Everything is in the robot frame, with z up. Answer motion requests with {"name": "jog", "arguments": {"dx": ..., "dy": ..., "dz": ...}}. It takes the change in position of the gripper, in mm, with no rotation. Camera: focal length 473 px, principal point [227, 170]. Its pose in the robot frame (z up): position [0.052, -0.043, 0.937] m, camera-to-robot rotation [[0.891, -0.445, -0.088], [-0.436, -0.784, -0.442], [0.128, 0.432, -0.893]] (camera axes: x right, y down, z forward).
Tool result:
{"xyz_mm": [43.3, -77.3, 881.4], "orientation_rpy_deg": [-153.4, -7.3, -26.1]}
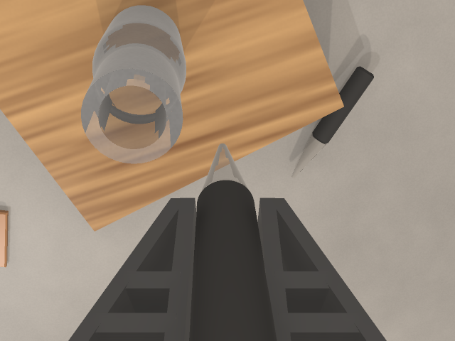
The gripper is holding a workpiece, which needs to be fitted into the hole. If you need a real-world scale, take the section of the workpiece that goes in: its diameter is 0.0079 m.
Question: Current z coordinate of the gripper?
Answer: 881.4 mm

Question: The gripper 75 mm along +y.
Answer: {"name": "jog", "arguments": {"dx": 0.0, "dy": 75.0, "dz": 0.0}}

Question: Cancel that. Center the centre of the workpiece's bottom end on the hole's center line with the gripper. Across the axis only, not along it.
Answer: {"name": "jog", "arguments": {"dx": -14.2, "dy": 9.7, "dz": 0.0}}
